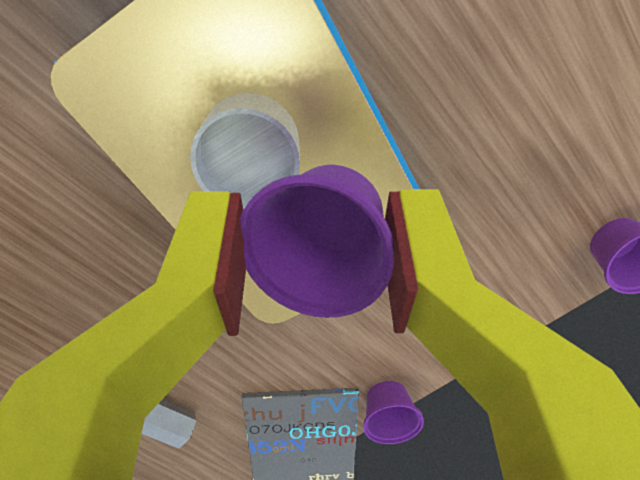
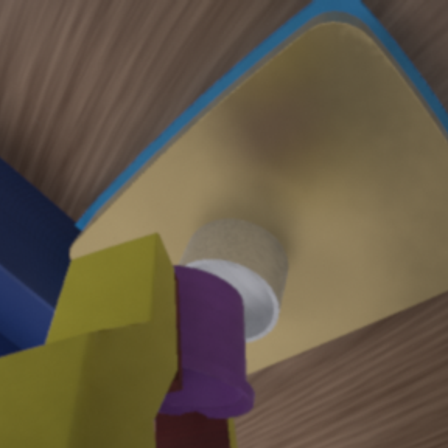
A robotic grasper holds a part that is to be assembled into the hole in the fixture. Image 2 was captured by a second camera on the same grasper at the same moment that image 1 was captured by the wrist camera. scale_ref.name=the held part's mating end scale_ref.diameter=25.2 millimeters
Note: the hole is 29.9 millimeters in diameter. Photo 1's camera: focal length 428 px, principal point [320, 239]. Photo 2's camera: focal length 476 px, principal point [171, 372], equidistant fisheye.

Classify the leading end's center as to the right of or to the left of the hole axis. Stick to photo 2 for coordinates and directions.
left
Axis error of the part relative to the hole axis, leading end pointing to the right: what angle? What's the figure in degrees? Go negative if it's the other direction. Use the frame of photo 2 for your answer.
-9
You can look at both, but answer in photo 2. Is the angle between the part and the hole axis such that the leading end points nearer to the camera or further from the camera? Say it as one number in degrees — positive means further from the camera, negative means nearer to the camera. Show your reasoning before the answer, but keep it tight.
If it were straight, the part would be seen about 46° from end-on
It's seen about 62° from end-on
Its back end leans 62 - 46 = 16° further from the camera, so its leading end points nearer to the camera
So: -16
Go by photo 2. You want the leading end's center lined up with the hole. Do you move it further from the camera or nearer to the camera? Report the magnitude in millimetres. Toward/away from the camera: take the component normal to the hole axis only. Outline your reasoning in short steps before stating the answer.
Photo 2: leading end at [185, 297], hole at [222, 304]
Photo 1: leading end at [334, 210], hole at [245, 163]
Let g be the gap along the axis, d the offset away from photo 2's camera, and s the offset to the right in photo 2
s ≈ -9.1 mm
In photo 2 it looks 1.1 mm out along the axis: 0.71 g + 0.7 d + 0.03 s = 1.1
In photo 1 it looks 25.0 mm across the axis (right is positive): -0.98 d - 0.2 s = 25.0
Solving: g = 25.3 mm, d = -23.7 mm
So: further, 23.7 mm
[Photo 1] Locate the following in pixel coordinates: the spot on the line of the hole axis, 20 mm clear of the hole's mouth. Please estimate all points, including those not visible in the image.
[238, 190]
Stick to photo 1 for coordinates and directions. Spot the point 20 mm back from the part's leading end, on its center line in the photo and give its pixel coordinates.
[314, 249]
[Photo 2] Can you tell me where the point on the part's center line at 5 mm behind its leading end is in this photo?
[181, 317]
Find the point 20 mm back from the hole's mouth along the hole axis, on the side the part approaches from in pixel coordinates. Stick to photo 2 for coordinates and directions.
[204, 356]
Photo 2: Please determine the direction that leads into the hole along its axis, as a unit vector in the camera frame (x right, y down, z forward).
[0.30, -0.76, 0.57]
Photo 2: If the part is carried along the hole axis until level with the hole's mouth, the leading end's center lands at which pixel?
[213, 231]
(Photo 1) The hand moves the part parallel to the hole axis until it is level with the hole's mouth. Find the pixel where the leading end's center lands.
[327, 174]
